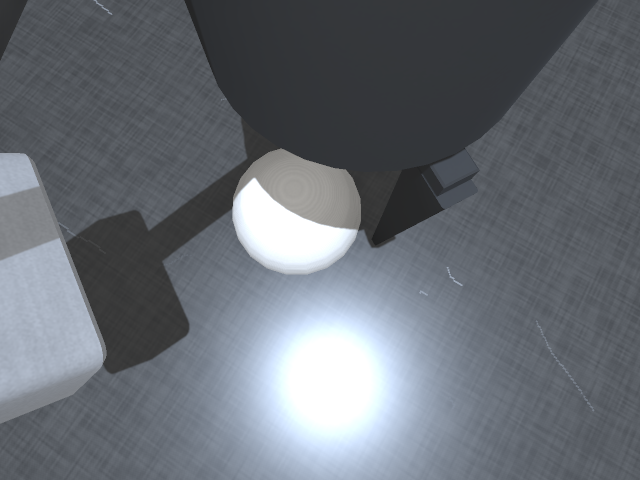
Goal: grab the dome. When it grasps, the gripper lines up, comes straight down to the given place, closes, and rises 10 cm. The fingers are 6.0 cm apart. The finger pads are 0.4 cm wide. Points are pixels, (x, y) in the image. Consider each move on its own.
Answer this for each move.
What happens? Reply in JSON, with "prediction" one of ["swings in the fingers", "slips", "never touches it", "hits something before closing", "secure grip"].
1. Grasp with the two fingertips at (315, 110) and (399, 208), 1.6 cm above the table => {"prediction": "never touches it"}
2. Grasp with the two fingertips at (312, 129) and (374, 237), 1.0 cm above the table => {"prediction": "slips"}
